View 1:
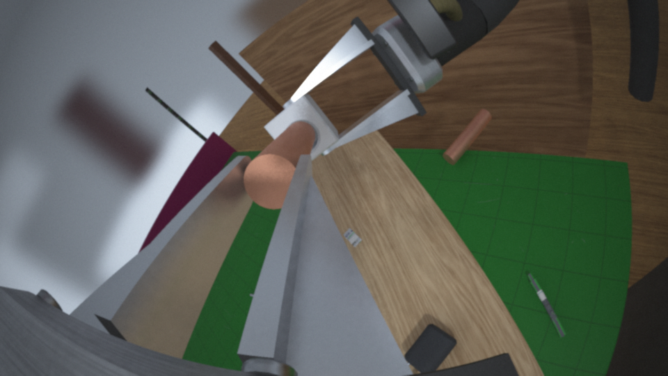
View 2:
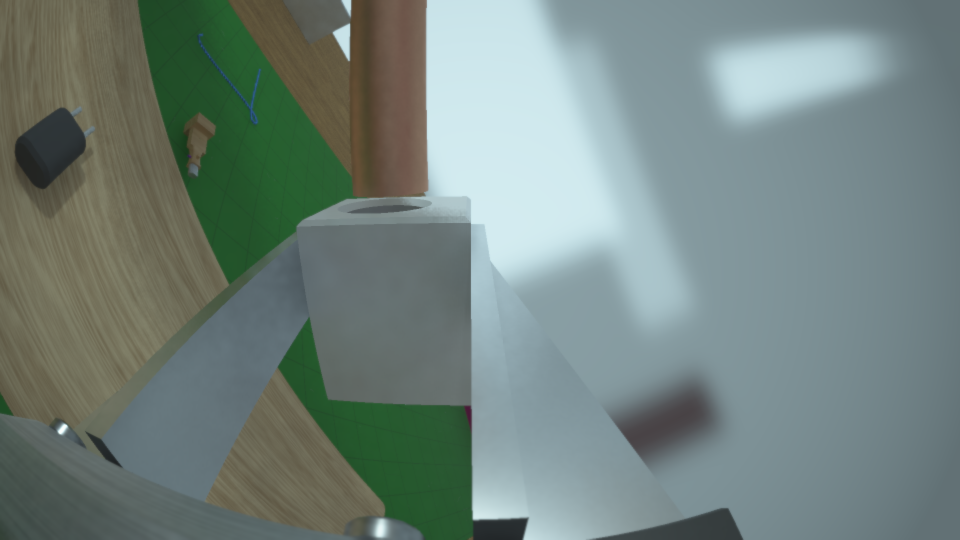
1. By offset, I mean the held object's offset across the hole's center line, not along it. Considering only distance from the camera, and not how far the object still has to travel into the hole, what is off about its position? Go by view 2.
It is too close to the camera
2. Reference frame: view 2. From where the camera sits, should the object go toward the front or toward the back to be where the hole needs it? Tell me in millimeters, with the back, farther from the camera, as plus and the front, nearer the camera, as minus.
+1 mm
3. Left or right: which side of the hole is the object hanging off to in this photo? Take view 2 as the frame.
right
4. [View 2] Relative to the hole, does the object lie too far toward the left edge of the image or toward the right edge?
It lies too far toward the right edge.
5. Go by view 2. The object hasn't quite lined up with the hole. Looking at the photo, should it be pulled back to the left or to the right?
It should be pulled back to the left.
